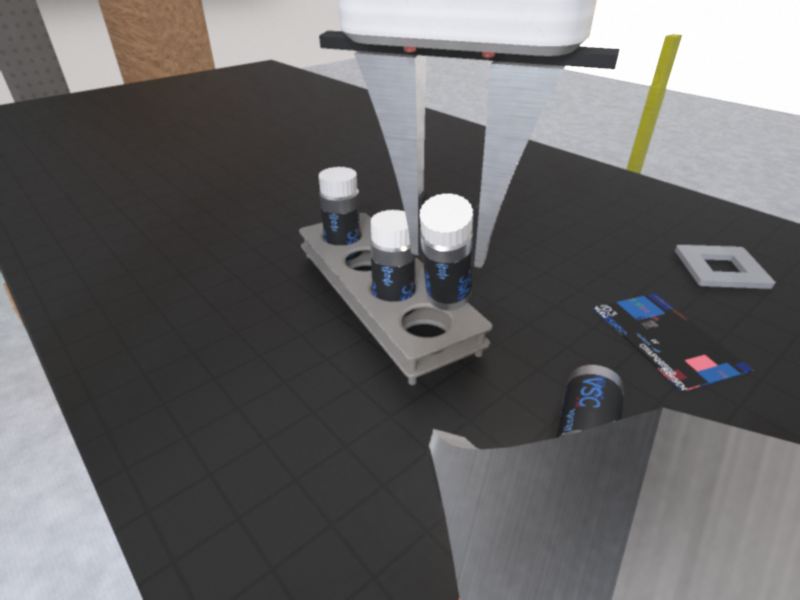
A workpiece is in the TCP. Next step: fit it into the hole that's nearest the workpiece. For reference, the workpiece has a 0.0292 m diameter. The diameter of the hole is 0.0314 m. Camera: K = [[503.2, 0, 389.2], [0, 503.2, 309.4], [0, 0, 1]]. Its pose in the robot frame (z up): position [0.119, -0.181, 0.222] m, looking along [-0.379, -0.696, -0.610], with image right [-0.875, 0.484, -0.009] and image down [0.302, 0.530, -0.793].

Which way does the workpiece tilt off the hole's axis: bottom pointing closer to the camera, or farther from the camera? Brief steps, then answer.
If it were straight, the workpiece would be seen about 55° from end-on
It's seen about 35° from end-on
Its top leans 55 - 35 = 20° closer to the camera, so its bottom points farther from the camera
=> Farther
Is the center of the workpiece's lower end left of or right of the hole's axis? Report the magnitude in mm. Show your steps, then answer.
Bottom at (448, 293), hole at (426, 319)
Gap along the axis ≈ 4.5 mm
Pushed straight in, it lands at (448, 298)
Its miss has a component of 20.8 px right
Scale that way ≈ 1.57 px/mm
Offset = 20.8 / 1.57 = 13.2 mm
=> Right, 13.2 mm
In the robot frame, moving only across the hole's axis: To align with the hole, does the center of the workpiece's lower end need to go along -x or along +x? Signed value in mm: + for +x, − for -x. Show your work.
Move right ≈ -13.3 mm, along [-0.81, 0.58, 0.00]
Move farther from the camera ≈ -23.5 mm, along [-0.58, -0.81, 0.00]
x: -13.3 × -0.81 + -23.5 × -0.58 = 24.4 mm
=> +24.4
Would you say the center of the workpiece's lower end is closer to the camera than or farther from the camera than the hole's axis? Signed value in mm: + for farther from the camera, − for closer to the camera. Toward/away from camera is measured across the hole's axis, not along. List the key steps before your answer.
Bottom at (448, 293), hole at (426, 319)
Gap along the axis ≈ 4.5 mm
Pushed straight in, it lands at (448, 298)
Its miss has a component of 22.2 px farther from the camera
Scale that way ≈ 0.95 px/mm
Offset = 22.2 / 0.95 = 23.4 mm
=> +23.4
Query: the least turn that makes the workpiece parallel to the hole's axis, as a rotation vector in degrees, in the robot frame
[14, -15, 0]
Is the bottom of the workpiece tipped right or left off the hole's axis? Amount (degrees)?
Right, 4°
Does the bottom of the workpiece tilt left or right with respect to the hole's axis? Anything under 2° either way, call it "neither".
Right
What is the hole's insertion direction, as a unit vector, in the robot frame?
[0.00, 0.00, -1.00]
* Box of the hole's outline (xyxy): [401, 304, 451, 336]
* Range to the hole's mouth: 31.5 cm
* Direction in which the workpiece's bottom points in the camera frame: [0.12, 0.54, 0.83]
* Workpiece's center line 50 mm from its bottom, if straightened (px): (454, 224)
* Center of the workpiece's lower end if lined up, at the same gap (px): (426, 314)
